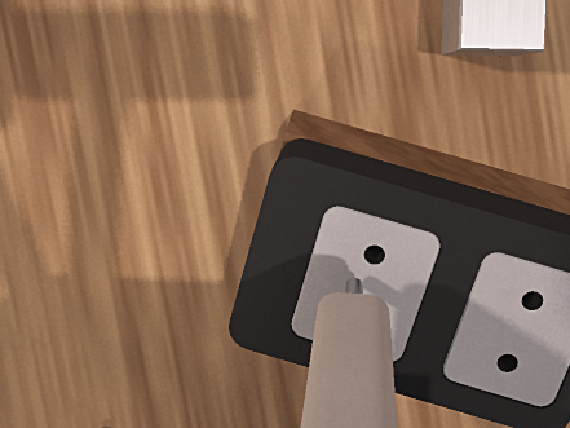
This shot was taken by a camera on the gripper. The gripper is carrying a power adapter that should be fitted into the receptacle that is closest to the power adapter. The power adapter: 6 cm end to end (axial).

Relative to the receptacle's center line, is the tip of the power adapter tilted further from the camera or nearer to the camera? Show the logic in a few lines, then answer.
If it were straight, the power adapter would be seen about 31° from end-on
It's seen about 35° from end-on
Its tail end leans 35 - 31 = 4° further from the camera, so its tip points nearer to the camera
Answer: Nearer
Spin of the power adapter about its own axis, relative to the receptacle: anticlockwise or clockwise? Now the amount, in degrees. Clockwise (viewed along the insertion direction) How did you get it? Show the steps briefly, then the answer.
Across its tip, its midline runs from [344, 316] to [361, 317]
Matched to the receptacle, that would run from [345, 314] to [360, 319]
So it's rolled about 15° anticlockwise
Answer: 15° anticlockwise
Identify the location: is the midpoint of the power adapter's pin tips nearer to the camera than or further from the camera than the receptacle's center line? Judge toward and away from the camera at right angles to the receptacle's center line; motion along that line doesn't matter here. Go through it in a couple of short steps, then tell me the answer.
Tip at [353, 316], receptacle at [364, 286]
Gap along the axis ≈ 4.4 mm
Pushed straight in, it lands at [353, 307]
Its miss has a component of 21.1 px further from the camera
Scale that way ≈ 3.47 px/mm
Offset = 21.1 / 3.47 = 6.1 mm
Answer: Further
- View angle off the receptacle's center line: 28°
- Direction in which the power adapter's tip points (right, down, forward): [0.08, -0.26, 0.96]
